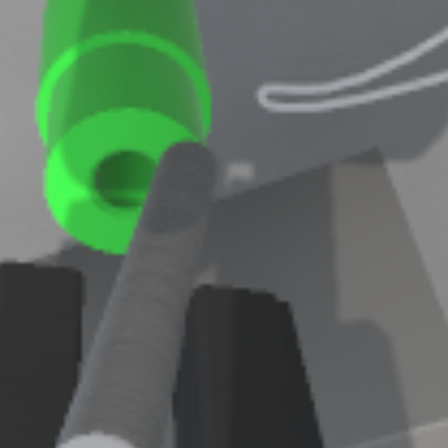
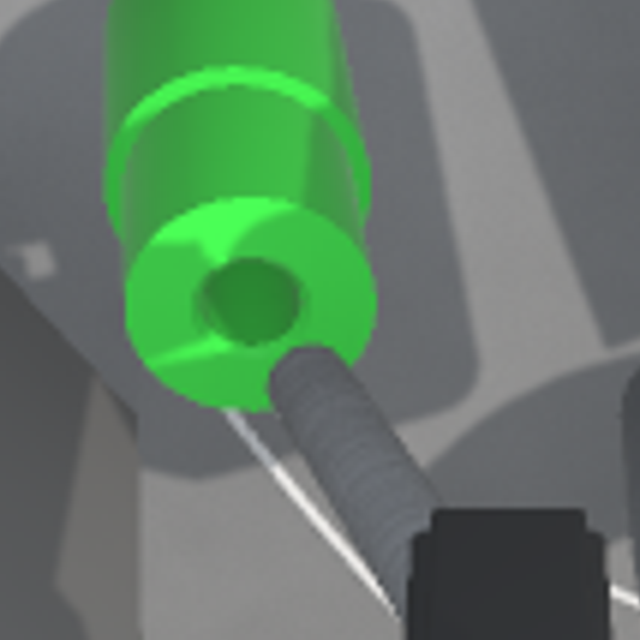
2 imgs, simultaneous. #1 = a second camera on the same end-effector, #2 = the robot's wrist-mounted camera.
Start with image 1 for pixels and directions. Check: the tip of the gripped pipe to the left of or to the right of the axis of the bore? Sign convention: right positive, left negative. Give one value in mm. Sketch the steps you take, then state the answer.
Tip at (187, 169), bore at (127, 183)
Gap along the axis ≈ 2.4 mm
Pushed straight in, it lands at (186, 161)
Its miss has a component of 60.6 px right
Scale that way ≈ 6.59 px/mm
Offset = 60.6 / 6.59 = 9.2 mm
Answer: 9.2

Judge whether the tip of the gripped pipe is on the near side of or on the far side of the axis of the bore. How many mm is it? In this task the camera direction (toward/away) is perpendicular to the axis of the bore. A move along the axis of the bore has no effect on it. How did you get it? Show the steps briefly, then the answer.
Image 1: tip at (187, 169), bore at (127, 183)
Image 2: tip at (308, 384), bore at (251, 309)
Let g be the gap along the axis, d the offset away from image 1's camera, and s the offset to the right in image 1
s ≈ 9.2 mm
In image 1 it looks -1.7 mm out along the axis: 0.49 g + 0.87 d - 0.04 s = -1.7
In image 2 it looks 5.1 mm across the axis (right is positive): -0.97 d + 0.25 s = 5.1
Solving: g = 2.4 mm, d = -2.9 mm
Answer: Near side, 2.9 mm

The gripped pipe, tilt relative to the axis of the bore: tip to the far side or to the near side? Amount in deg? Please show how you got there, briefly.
Tip at (187, 169)
50 mm back along its center line: (154, 289)
If it were straight, that would be at (214, 373)
The difference has a component of 80.1 px to the near side
At about 6.98 px/mm, that's 80.1 / 6.98 = 11.5 mm
Its rear end leans asin(11.5 / 50) = 13° that way, so its tip points to the far side
Answer: Far side, 13°

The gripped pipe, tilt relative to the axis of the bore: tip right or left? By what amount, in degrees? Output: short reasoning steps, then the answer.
Tip at (187, 169)
50 mm back along its center line: (154, 289)
If it were straight, that would be at (214, 373)
The difference has a component of 52.9 px left
At about 8.62 px/mm, that's 52.9 / 8.62 = 6.1 mm
Its rear end leans asin(6.1 / 50) = 7° that way, so its tip points right
Answer: Right, 7°
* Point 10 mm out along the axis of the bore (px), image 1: (129, 217)
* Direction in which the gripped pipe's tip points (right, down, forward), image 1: [0.12, -0.35, 0.93]
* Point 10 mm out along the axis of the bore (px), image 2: (257, 365)
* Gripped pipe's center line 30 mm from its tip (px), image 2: (393, 513)
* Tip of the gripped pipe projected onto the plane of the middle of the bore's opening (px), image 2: (307, 371)

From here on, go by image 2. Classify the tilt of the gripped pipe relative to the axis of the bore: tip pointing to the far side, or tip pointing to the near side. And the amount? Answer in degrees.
Far side, 10°

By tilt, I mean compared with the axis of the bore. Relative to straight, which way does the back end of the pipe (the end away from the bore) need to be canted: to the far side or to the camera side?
Far side
